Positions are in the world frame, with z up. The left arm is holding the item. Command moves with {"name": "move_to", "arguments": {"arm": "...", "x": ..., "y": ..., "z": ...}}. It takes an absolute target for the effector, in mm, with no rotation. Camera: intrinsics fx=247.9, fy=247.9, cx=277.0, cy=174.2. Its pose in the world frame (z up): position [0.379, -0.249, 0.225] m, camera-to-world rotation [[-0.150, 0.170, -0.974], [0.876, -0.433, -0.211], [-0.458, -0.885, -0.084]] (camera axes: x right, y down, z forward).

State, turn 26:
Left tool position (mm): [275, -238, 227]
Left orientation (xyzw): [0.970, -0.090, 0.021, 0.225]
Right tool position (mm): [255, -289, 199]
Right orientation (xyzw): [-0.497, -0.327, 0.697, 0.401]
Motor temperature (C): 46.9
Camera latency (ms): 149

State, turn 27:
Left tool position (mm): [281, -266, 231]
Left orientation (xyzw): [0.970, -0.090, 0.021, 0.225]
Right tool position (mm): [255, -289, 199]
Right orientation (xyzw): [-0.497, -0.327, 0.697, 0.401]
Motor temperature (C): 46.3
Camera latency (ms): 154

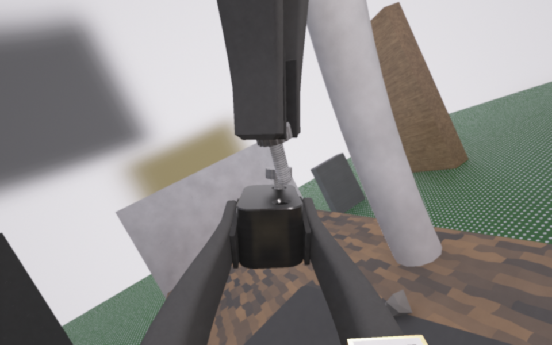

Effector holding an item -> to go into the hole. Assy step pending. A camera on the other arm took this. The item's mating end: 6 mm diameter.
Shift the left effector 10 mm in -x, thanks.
{"name": "move_to", "arguments": {"arm": "left", "x": 271, "y": -266, "z": 231}}
